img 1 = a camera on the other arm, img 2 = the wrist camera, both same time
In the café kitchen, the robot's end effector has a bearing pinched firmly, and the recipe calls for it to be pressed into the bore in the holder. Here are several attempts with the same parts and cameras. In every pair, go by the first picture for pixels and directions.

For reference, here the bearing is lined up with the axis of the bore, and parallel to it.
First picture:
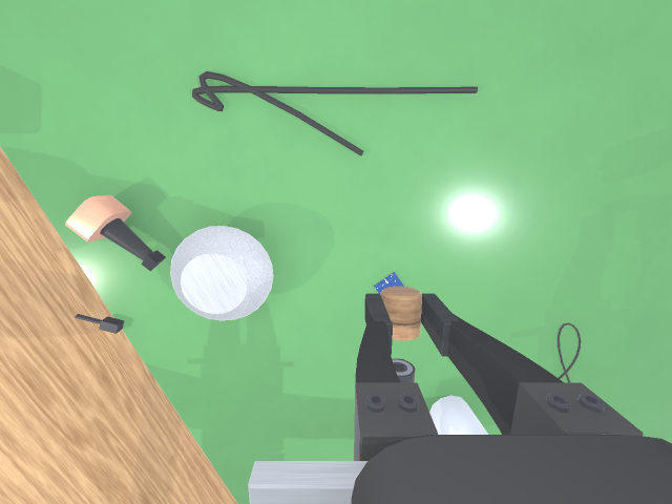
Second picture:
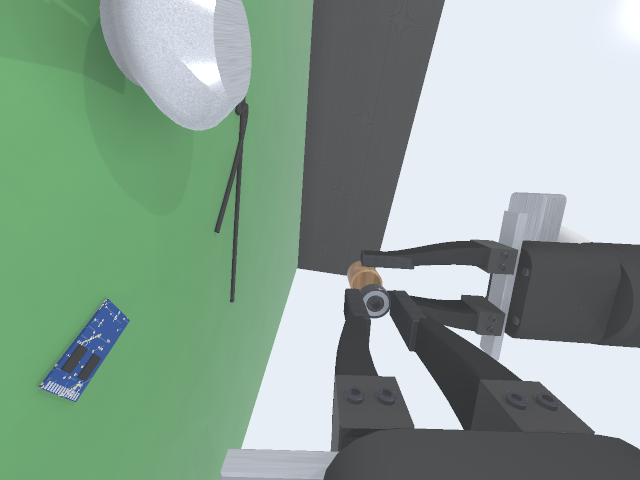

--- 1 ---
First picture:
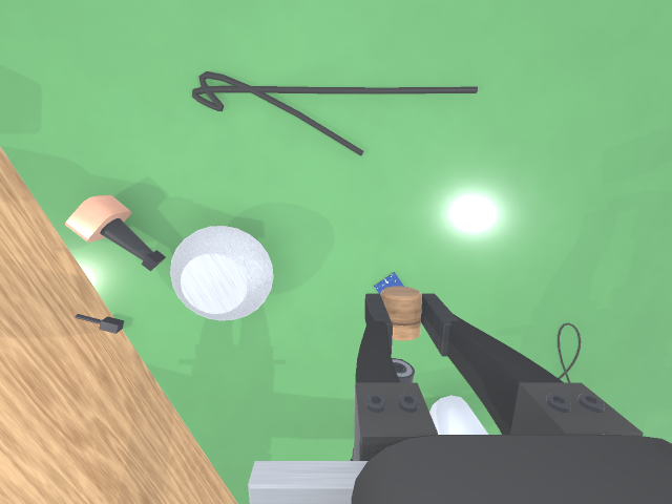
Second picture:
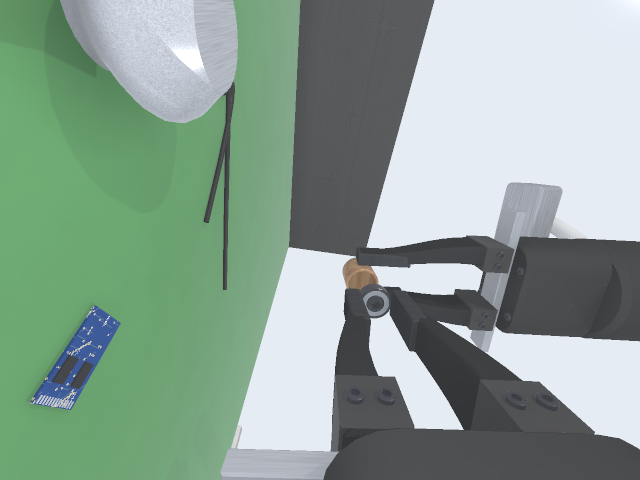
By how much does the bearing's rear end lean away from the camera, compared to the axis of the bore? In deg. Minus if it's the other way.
+1.0
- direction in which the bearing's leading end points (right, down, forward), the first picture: [0.09, -0.97, -0.21]
